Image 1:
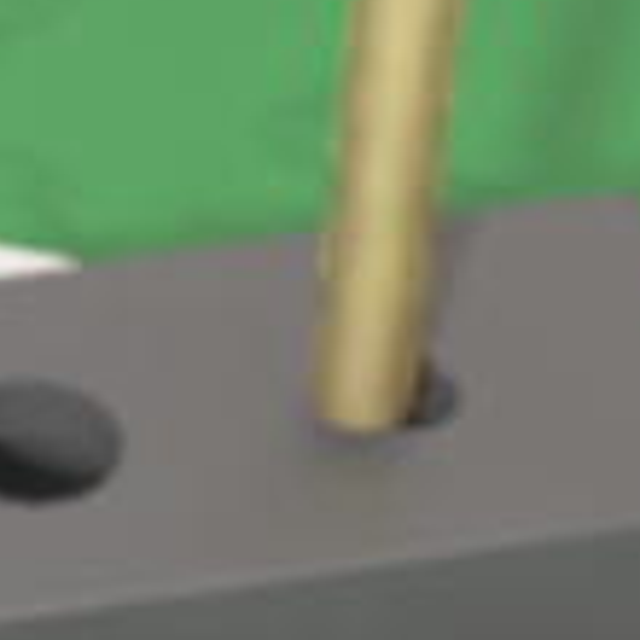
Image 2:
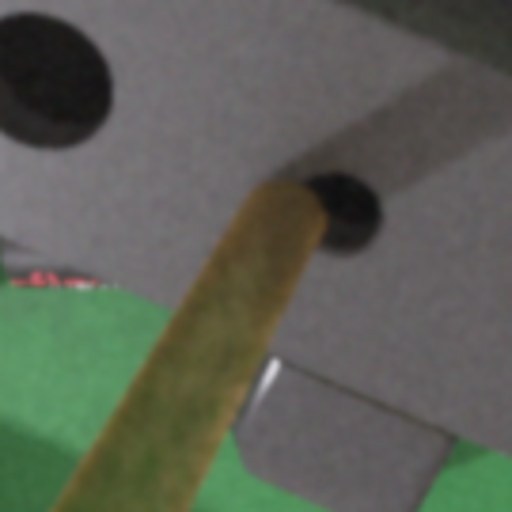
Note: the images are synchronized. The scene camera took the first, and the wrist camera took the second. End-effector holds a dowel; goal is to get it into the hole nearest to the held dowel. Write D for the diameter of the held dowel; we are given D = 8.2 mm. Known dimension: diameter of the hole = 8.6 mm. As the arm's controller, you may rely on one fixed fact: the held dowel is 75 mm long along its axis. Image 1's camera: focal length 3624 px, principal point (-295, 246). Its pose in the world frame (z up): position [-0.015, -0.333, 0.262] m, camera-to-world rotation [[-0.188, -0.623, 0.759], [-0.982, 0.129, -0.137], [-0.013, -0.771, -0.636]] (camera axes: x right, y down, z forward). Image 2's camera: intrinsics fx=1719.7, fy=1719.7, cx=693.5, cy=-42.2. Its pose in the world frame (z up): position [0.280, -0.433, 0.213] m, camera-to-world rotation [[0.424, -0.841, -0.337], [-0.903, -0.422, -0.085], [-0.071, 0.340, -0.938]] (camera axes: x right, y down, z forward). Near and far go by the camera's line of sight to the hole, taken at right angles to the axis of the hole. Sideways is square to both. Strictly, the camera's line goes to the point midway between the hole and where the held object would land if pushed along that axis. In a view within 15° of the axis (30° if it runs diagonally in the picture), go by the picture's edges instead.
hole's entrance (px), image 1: (404, 389)
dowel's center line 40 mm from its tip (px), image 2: (162, 436)
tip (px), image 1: (358, 398)
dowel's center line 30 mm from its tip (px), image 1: (398, 70)
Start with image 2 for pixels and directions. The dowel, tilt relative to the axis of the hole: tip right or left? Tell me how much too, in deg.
left, 1°
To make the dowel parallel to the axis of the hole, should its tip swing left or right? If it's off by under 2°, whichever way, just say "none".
none
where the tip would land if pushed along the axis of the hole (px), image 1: (356, 413)
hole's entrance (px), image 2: (337, 214)
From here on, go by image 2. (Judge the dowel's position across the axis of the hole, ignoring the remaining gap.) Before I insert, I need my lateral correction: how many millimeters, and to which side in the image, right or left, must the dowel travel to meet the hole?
4.4 mm, right
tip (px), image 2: (282, 219)
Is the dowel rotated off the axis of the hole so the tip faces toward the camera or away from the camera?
away
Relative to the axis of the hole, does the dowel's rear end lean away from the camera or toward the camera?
toward
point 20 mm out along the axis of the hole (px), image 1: (432, 194)
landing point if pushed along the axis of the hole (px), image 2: (286, 211)
